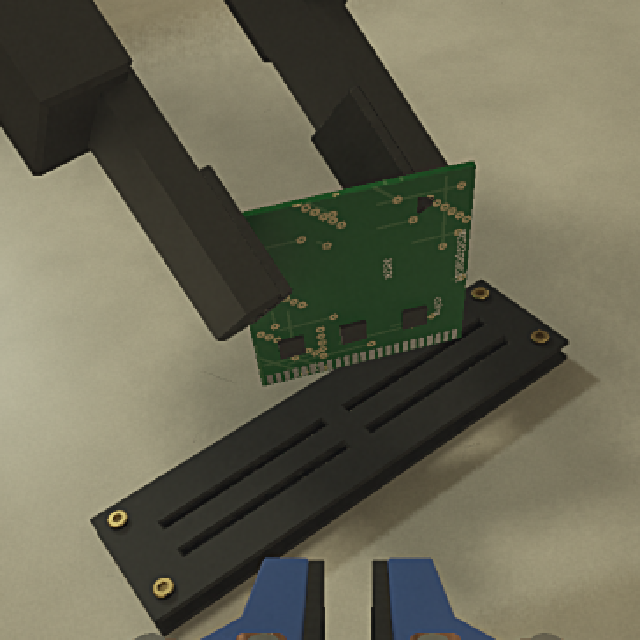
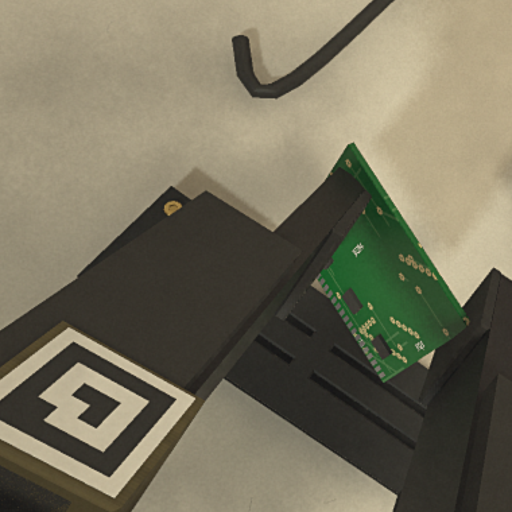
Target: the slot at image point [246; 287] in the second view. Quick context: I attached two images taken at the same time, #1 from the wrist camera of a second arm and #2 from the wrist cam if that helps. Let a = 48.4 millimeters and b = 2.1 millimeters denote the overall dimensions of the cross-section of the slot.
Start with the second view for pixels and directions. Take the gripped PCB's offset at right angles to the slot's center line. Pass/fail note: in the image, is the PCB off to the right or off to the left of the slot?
Off to the right
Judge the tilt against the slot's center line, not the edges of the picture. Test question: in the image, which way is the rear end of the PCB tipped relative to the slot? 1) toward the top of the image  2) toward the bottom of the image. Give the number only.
1
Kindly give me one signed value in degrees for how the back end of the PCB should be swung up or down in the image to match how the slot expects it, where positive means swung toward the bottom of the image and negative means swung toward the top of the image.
+6°
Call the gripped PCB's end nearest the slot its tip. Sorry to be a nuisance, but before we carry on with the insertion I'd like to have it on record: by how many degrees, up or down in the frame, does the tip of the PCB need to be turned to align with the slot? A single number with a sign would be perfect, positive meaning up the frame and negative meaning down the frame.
+6°
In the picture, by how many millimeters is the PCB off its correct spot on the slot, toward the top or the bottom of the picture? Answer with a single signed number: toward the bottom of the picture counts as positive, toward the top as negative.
+10.0 mm
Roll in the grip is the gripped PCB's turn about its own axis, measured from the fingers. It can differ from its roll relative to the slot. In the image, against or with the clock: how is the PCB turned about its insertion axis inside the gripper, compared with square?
with the clock
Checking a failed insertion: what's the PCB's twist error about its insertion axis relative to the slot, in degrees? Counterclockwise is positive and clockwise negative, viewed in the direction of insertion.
-22°
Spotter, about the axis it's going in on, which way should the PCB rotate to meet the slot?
Counterclockwise
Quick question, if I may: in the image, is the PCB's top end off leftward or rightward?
It is off 6° rightward.
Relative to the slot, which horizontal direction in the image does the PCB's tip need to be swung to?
Right
